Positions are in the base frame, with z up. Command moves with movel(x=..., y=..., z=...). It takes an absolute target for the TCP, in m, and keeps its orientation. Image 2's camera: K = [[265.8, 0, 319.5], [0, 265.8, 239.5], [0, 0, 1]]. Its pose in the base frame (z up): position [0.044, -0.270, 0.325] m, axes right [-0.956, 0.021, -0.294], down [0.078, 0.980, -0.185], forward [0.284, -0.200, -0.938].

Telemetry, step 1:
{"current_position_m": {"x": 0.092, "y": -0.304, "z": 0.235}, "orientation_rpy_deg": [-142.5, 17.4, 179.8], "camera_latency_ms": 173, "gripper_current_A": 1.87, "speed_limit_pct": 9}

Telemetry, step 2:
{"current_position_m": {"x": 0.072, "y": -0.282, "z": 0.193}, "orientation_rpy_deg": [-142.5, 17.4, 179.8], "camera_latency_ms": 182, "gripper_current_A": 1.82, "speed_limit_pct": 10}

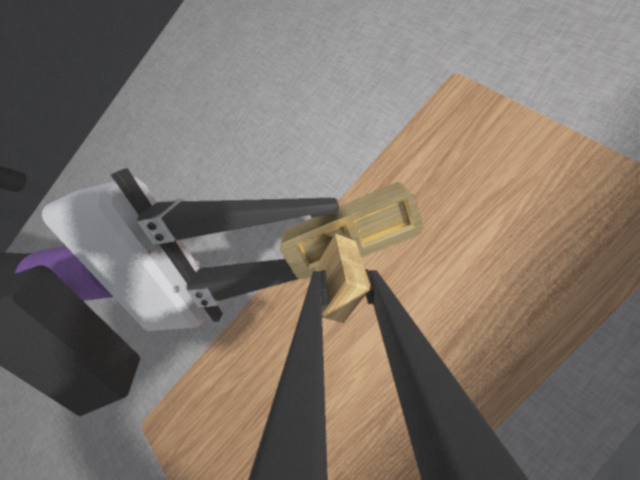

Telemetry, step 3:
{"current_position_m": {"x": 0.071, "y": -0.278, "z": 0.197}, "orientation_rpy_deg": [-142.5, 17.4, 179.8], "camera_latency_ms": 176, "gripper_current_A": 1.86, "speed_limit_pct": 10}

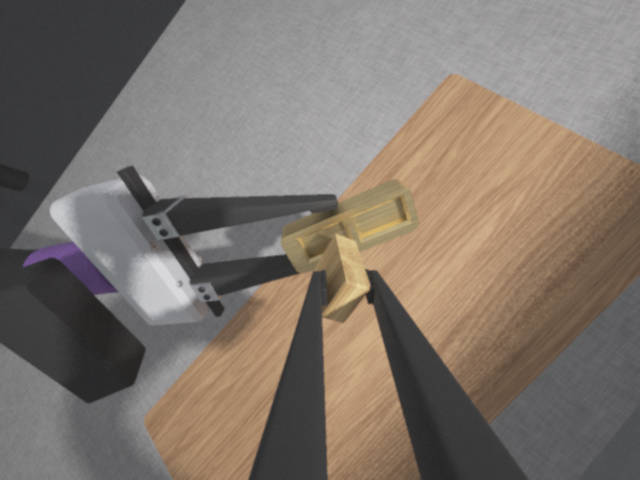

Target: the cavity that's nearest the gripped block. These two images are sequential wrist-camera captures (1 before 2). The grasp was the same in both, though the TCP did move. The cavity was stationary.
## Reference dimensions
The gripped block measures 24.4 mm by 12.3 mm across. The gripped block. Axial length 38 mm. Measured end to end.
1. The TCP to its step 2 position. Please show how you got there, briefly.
Now at {"x": 0.071, "y": -0.278, "z": 0.197}
Move by {"x": 0.001, "y": -0.004, "z": -0.004}
x: 0.071 + 0.001 = 0.072
y: -0.278 - 0.004 = -0.282
z: 0.197 - 0.004 = 0.193
Answer: movel(x=0.072, y=-0.282, z=0.193)
